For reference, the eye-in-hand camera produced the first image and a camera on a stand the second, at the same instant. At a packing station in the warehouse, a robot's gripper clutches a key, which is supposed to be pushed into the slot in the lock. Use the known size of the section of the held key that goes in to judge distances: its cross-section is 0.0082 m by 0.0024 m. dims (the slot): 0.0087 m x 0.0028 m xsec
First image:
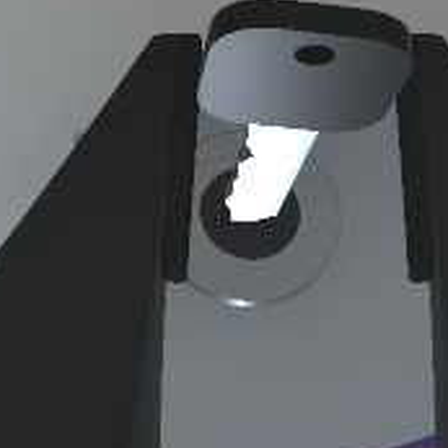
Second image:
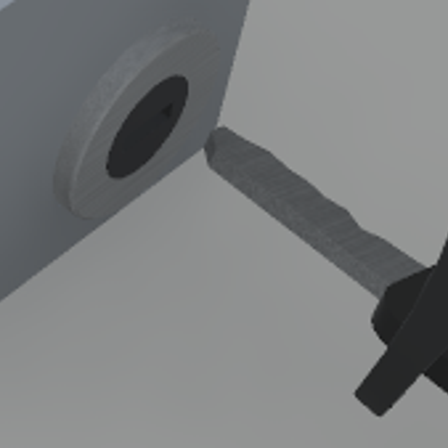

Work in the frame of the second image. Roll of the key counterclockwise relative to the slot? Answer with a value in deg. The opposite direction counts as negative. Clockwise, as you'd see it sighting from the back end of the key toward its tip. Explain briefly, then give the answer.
Across its tip, its midline runs from (209, 144) to (217, 127)
Matched to the slot, that would run from (211, 143) to (215, 129)
So it's rolled about 19° clockwise
So: -19
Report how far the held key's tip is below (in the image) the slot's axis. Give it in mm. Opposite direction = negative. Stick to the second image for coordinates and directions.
-3.6
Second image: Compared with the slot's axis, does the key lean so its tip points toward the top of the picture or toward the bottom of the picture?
up
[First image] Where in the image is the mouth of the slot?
(250, 212)
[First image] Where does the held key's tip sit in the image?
(241, 212)
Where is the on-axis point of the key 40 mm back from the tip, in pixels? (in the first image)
(303, 67)
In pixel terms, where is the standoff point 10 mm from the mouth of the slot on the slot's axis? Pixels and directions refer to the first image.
(259, 185)
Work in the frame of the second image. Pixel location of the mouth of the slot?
(147, 127)
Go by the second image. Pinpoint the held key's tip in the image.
(213, 136)
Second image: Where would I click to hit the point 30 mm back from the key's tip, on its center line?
(411, 288)
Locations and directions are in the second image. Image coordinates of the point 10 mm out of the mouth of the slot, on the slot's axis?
(213, 174)
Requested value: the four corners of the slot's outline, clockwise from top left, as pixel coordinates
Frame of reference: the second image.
(125, 136), (173, 100), (169, 118), (121, 154)
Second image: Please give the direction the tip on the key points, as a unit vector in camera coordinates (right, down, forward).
[-0.68, -0.62, 0.39]
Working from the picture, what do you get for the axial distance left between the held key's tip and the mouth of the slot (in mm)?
7.2 mm
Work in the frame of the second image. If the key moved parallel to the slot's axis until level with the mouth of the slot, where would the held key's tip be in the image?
(166, 102)
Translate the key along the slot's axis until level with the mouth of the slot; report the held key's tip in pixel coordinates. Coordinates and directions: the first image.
(235, 231)
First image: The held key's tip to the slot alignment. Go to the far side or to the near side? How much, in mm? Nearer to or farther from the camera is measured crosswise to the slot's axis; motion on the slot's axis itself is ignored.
far side, 3.4 mm
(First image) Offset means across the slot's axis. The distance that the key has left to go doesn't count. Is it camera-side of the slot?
Yes.
